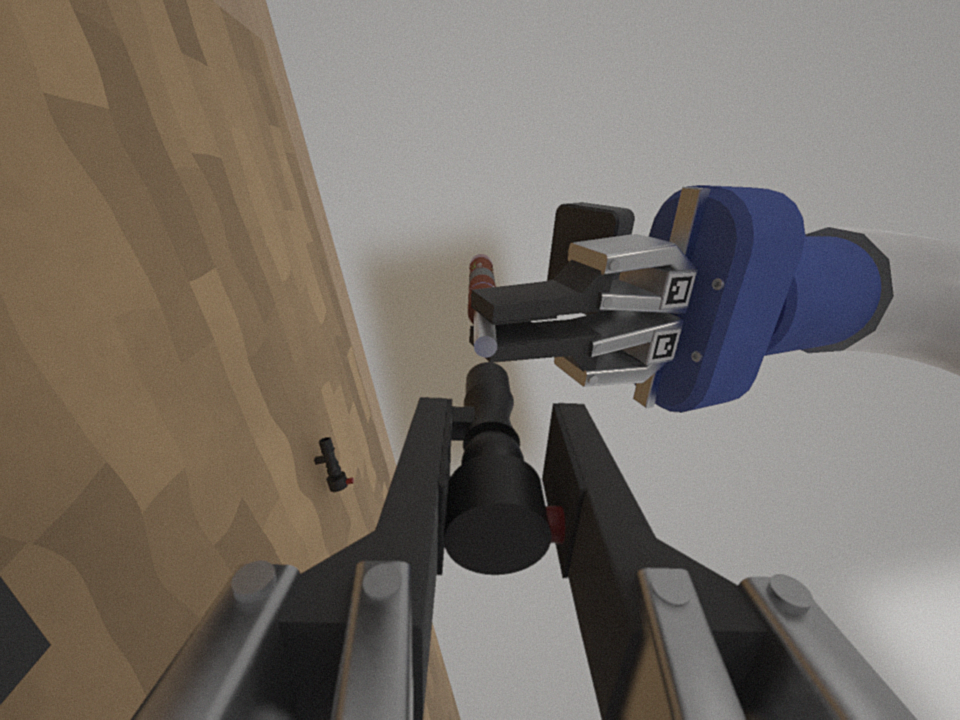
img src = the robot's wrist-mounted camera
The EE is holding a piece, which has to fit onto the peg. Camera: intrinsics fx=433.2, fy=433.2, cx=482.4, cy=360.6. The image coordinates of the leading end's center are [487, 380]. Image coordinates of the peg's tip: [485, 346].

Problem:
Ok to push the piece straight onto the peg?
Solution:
No. Tilt the piece's tail end 4° towards the camera, pivoting on its leading end. Then slide it straight on.
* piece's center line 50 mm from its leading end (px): [496, 513]
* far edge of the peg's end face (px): [486, 357]
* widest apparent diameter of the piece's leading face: 43 px
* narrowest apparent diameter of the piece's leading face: 36 px
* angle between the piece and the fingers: 4°
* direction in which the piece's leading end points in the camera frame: [-0.03, -0.49, 0.87]
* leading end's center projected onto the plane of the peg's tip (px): [485, 346]
